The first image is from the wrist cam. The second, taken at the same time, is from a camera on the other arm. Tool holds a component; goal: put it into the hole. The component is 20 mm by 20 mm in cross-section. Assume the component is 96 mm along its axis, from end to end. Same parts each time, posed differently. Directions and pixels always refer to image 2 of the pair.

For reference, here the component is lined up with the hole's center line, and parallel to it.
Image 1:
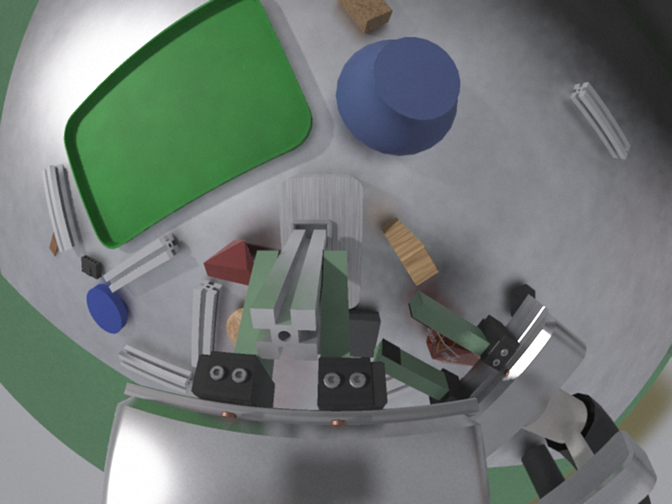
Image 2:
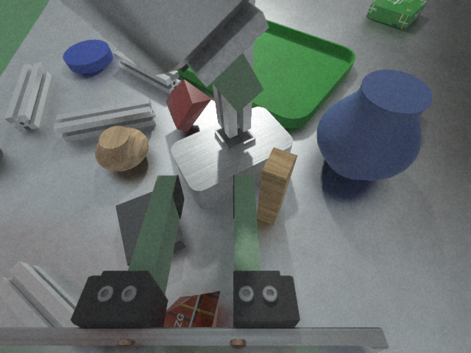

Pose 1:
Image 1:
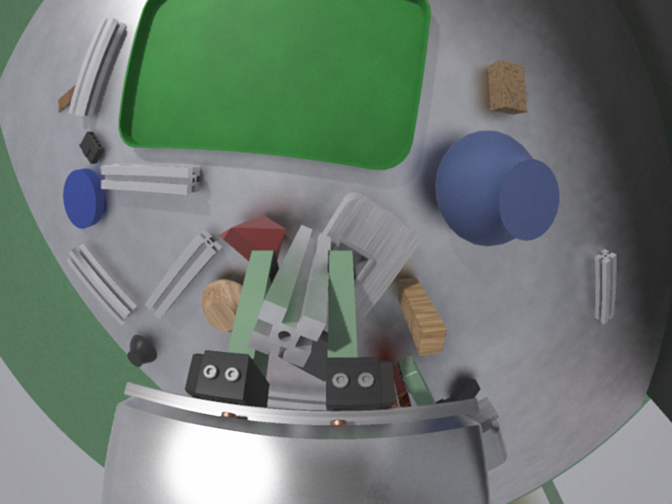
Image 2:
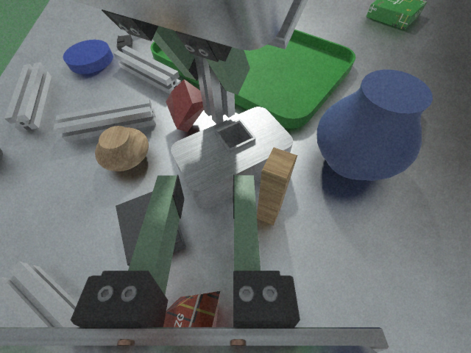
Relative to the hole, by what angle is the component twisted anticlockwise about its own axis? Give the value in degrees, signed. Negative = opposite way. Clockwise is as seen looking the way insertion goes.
7
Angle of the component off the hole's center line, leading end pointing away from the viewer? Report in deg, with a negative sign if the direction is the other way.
0
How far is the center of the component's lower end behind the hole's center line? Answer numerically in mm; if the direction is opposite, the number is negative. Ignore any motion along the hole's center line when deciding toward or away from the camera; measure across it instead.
24.8
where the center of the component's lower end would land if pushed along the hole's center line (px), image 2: [219, 114]
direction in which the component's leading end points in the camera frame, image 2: [0.03, 0.52, 0.85]

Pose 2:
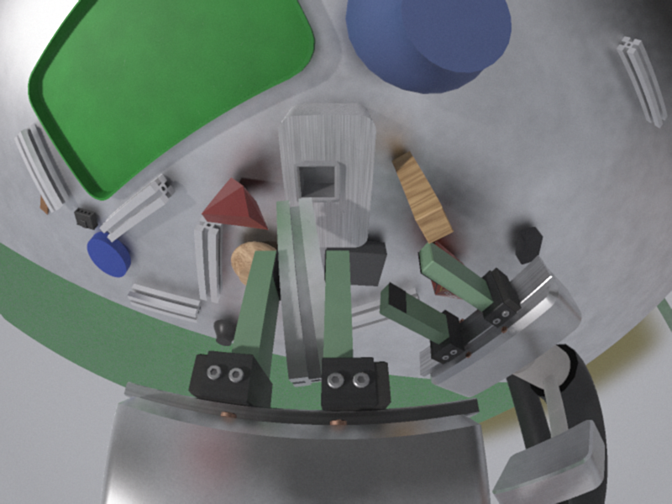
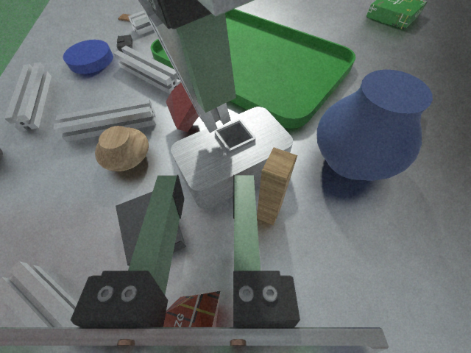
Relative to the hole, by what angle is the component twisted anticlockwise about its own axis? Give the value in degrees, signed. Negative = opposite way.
0
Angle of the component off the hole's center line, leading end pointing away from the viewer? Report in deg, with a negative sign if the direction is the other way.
14
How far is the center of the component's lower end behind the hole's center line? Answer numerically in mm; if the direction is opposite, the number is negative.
6.9
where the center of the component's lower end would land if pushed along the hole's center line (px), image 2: [216, 129]
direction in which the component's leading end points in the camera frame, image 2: [0.13, 0.29, 0.95]

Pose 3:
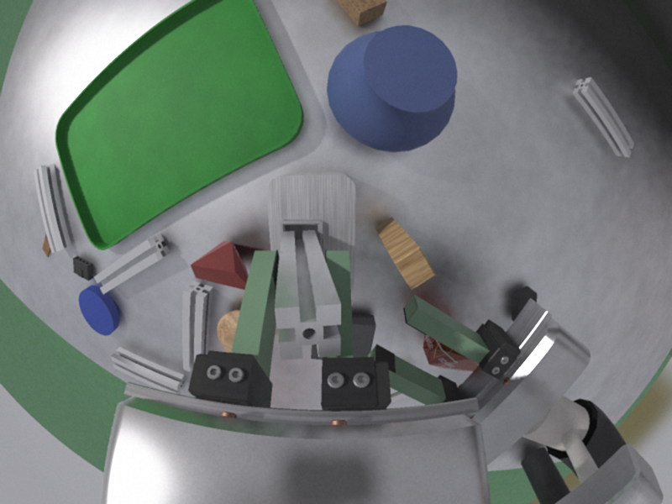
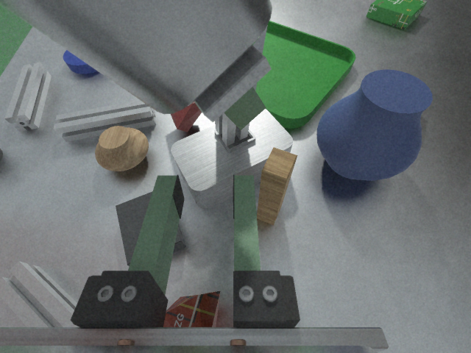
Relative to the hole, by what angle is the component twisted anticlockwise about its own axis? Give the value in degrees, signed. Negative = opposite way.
0
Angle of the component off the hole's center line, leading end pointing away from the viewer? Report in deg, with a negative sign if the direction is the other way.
8
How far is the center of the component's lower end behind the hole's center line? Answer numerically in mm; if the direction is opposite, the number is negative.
0.3
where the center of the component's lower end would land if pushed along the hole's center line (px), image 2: [231, 133]
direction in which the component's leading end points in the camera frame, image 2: [-0.06, 0.41, 0.91]

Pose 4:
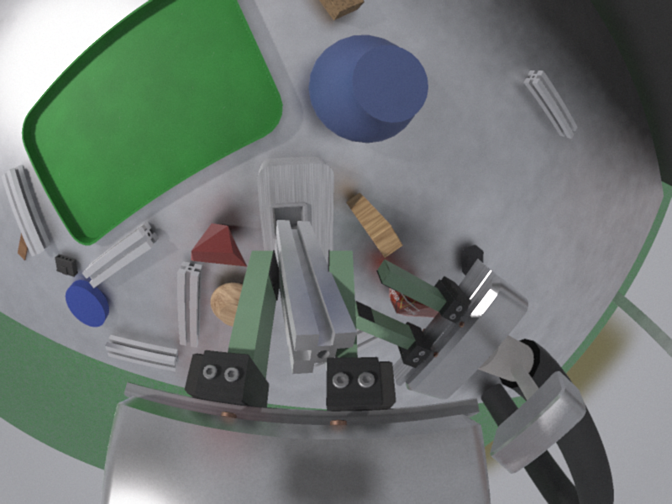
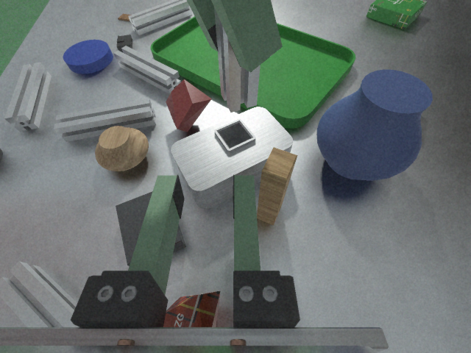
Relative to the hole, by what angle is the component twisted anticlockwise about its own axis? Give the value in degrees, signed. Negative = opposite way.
-8
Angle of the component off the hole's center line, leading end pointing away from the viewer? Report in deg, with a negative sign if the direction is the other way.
2
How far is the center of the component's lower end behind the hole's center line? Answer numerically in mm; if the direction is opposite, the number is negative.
1.8
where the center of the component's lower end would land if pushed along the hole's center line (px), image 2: [239, 132]
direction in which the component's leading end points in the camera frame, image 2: [0.01, 0.49, 0.87]

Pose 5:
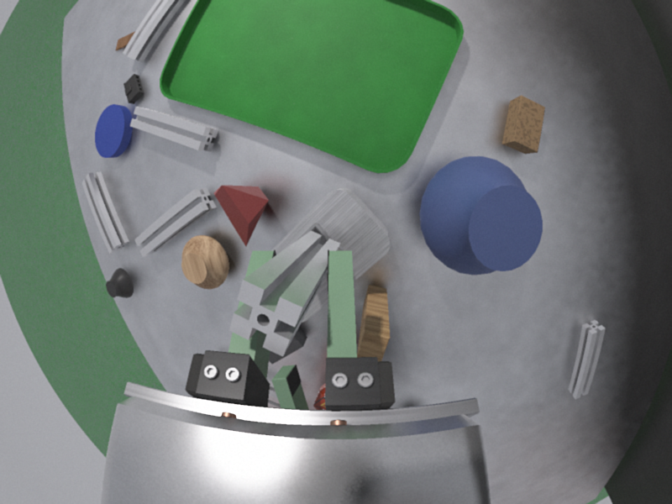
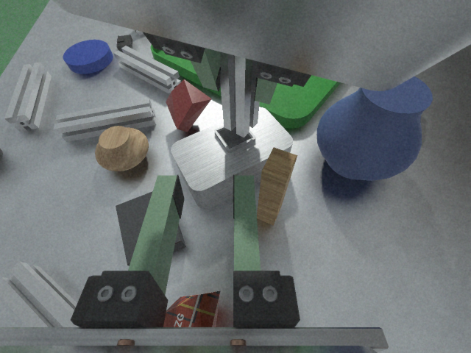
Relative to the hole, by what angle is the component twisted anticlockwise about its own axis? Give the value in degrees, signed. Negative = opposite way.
24
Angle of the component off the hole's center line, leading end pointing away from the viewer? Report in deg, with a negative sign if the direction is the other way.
-2
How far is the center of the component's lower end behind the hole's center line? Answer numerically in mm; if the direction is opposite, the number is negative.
0.8
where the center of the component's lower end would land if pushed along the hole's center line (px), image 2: [241, 133]
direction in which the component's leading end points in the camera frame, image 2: [0.02, 0.55, 0.84]
